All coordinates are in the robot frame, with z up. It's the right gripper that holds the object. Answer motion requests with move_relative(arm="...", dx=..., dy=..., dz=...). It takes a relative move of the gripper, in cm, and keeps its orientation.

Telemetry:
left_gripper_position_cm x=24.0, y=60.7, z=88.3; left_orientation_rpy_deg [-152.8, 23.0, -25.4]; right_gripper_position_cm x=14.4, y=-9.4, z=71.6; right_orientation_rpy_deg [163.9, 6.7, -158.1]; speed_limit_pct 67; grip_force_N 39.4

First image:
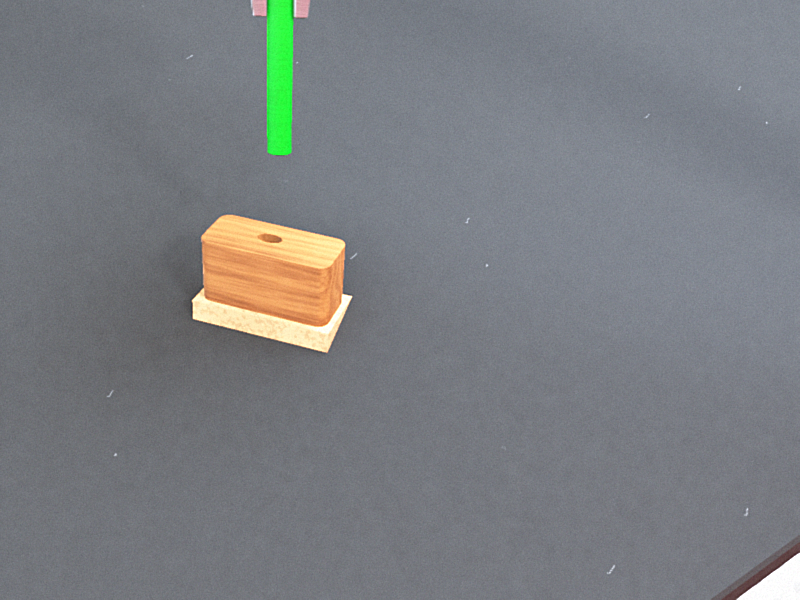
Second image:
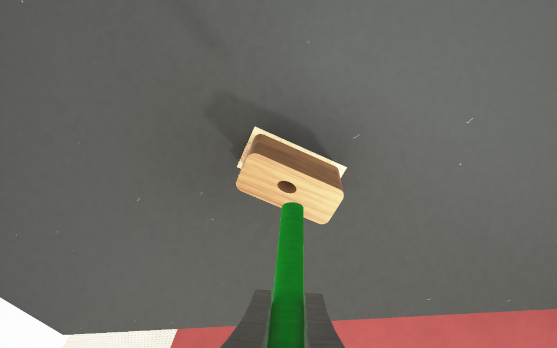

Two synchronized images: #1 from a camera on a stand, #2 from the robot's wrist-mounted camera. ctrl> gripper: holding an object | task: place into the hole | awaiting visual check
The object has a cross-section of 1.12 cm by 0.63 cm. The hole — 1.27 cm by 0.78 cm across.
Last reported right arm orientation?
[163.9, 6.7, -158.1]
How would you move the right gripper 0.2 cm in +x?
move_relative(arm="right", dx=0.2, dy=0.0, dz=0.0)
